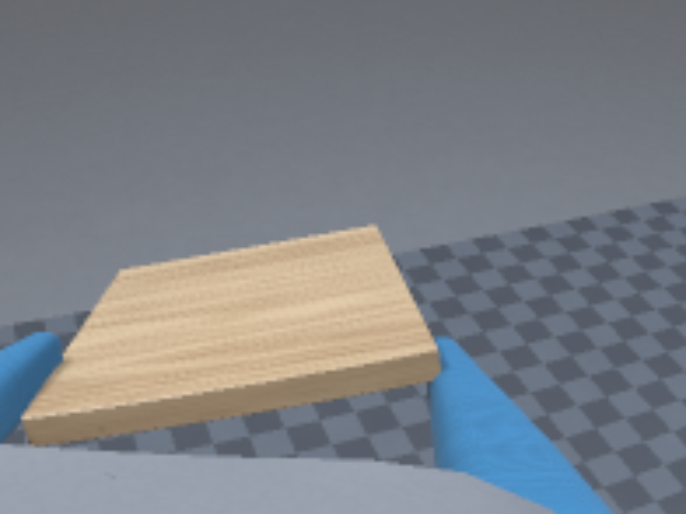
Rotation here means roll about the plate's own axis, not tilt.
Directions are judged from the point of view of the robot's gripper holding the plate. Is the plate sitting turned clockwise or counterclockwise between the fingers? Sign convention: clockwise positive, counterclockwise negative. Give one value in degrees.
-9.0
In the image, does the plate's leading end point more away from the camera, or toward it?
Away
